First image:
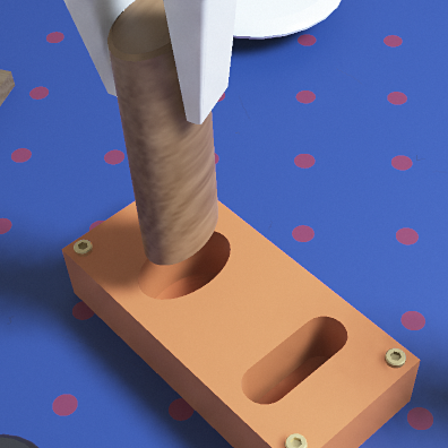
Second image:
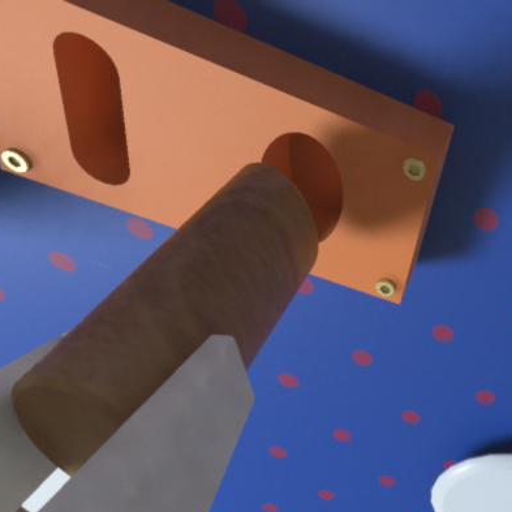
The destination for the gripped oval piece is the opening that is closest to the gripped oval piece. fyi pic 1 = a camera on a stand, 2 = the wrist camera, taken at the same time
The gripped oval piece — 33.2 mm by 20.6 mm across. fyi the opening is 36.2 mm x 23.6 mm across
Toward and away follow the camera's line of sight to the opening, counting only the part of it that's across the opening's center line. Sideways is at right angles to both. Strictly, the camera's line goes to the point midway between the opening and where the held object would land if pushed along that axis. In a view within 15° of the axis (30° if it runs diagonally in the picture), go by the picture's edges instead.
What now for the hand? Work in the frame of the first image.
Turn the gripped oval piece 19° clockwise, as seen from its rear end. Then slide it straight in.
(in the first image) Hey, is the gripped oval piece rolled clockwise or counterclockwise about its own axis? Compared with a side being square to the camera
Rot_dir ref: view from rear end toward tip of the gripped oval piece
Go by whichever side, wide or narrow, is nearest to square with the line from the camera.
Clockwise
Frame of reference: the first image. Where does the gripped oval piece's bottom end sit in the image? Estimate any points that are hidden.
[181, 230]
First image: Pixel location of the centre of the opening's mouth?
[184, 263]
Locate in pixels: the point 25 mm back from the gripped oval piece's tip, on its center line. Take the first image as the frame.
[175, 176]
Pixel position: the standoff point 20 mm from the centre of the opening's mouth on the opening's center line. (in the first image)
[180, 224]
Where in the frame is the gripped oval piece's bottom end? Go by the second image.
[279, 221]
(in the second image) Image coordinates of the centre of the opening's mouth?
[301, 192]
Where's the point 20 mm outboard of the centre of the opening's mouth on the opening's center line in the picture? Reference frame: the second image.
[274, 226]
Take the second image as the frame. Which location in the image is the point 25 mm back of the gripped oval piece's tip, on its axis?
[238, 271]
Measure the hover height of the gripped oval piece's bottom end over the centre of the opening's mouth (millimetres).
17
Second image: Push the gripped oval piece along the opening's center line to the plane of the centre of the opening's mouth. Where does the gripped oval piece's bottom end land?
[301, 194]
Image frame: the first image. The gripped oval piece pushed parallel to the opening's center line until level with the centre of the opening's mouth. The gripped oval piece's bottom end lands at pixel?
[185, 263]
